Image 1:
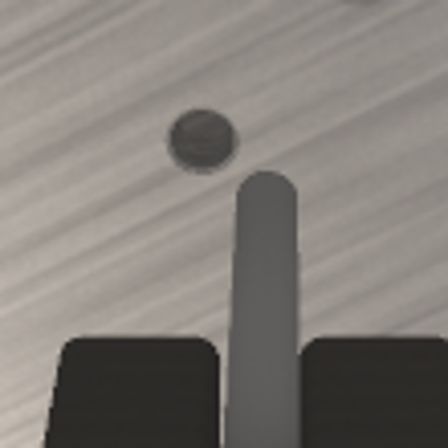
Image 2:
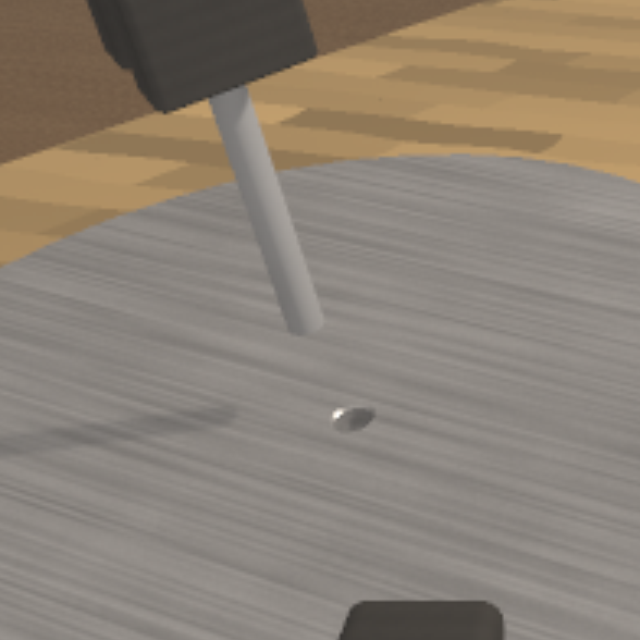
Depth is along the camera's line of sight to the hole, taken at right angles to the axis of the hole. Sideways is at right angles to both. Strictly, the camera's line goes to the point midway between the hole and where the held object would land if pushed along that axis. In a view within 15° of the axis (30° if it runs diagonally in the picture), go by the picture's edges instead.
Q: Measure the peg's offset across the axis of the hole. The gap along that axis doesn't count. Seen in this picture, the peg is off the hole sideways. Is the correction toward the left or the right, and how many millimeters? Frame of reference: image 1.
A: Toward the left, 5.8 mm
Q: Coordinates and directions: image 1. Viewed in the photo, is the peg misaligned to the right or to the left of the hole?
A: Right
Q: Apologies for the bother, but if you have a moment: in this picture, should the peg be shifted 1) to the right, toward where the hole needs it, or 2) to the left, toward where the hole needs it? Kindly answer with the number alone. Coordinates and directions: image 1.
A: 2
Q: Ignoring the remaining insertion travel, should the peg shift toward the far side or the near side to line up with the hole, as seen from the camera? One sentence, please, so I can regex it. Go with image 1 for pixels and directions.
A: It should shift toward the far side.
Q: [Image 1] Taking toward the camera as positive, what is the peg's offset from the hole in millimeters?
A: 1.2 mm
